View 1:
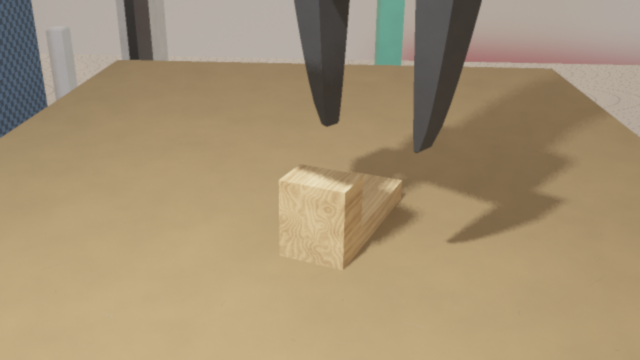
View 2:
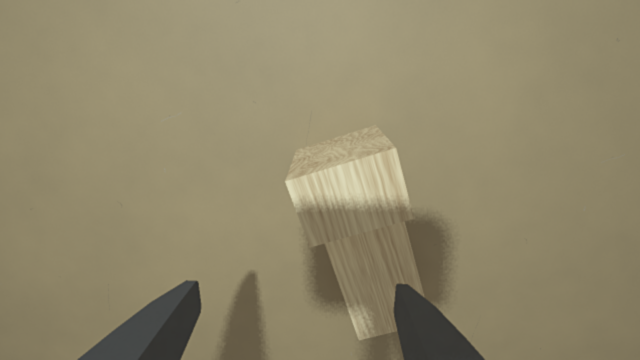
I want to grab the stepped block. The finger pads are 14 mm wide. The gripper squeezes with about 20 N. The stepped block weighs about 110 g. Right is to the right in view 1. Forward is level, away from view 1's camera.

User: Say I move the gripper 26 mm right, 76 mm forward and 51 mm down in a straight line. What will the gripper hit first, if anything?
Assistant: Nothing
